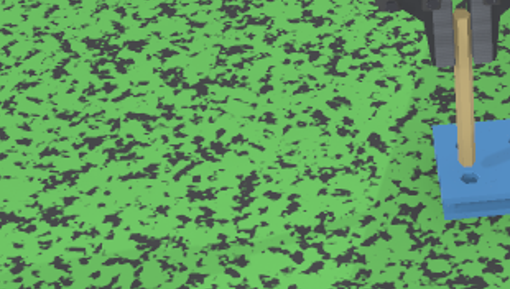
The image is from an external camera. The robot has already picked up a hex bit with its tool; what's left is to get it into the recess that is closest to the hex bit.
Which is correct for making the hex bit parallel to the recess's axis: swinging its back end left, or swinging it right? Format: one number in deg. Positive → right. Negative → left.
-1
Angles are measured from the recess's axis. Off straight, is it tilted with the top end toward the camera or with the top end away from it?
Top toward
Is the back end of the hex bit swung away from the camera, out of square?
No
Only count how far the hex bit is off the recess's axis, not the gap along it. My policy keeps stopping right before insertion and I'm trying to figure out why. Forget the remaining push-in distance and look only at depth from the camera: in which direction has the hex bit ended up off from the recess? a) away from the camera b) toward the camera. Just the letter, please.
a
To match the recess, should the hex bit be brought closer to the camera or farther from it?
Closer
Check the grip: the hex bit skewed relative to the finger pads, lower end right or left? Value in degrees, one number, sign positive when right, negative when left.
0
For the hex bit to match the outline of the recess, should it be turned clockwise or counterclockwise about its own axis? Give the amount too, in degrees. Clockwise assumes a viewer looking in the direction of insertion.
Can't tell exactly from this view: probably between 23° clockwise and 13° counterclockwise. A closer look or another angle would help.
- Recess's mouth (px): [469, 177]
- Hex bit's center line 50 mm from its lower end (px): [463, 77]
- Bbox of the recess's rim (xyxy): [460, 171, 478, 182]
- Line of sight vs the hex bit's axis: 41°
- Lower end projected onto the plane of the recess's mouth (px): [467, 172]
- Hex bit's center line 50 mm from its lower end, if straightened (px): [461, 63]
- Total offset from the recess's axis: 4 mm
